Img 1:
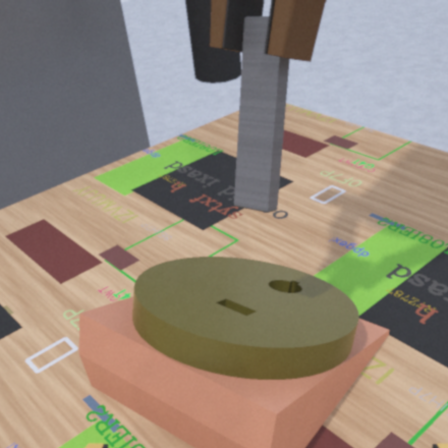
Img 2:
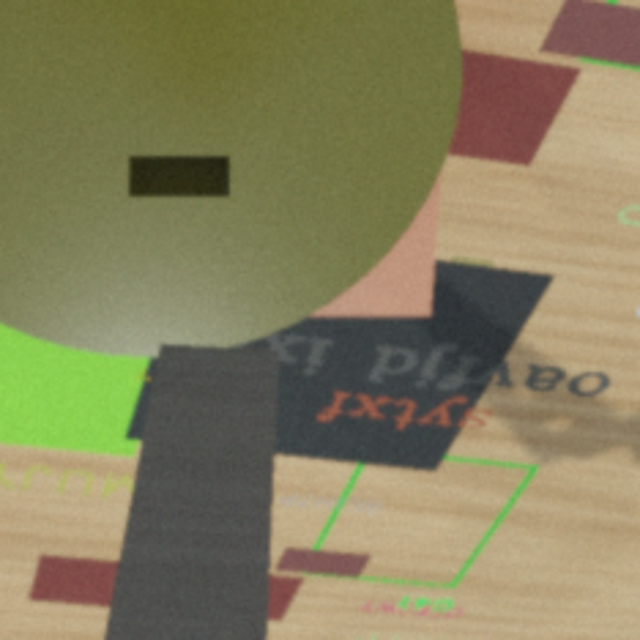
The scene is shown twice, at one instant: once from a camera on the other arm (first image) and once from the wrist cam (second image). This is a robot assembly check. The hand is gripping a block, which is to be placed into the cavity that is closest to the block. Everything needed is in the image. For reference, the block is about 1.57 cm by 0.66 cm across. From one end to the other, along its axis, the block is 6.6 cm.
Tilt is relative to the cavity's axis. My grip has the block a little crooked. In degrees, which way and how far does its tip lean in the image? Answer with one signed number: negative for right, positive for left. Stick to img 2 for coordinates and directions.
-5°
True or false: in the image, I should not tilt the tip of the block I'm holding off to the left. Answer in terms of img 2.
False
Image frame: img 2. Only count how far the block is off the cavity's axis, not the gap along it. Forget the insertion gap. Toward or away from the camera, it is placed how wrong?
Too far away from the camera
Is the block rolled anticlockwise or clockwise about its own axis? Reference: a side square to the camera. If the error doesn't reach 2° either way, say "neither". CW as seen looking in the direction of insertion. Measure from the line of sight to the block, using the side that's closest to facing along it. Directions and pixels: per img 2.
Anticlockwise
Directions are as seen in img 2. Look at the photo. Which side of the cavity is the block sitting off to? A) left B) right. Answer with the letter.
B
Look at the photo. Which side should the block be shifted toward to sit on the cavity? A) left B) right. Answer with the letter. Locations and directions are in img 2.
A
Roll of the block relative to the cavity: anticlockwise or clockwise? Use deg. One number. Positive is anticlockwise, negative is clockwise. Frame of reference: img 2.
0
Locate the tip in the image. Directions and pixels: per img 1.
(255, 208)
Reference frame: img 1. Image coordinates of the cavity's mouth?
(236, 307)
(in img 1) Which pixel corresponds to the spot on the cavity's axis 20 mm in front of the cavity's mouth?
(242, 263)
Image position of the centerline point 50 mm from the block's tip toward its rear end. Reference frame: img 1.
(265, 67)
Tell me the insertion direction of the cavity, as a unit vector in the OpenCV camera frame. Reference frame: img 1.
[-0.14, 0.91, 0.39]
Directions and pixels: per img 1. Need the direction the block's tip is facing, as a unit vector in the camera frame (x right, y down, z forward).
[-0.07, 0.94, 0.34]
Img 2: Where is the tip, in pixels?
(219, 365)
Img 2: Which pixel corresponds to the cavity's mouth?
(179, 176)
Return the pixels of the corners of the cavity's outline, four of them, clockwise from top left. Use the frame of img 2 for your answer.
(128, 155), (230, 156), (229, 197), (128, 197)
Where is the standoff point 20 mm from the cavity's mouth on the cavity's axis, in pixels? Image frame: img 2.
(178, 237)
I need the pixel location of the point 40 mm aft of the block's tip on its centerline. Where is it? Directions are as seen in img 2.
(193, 593)
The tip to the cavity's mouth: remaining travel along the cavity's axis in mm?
45.1 mm
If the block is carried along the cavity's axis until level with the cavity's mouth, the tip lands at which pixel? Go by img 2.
(213, 204)
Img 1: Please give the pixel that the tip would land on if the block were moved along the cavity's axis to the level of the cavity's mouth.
(240, 314)
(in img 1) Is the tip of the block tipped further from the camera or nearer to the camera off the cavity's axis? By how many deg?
Nearer, 3°
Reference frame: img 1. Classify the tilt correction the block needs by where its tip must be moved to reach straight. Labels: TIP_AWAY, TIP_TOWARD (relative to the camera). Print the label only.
TIP_AWAY
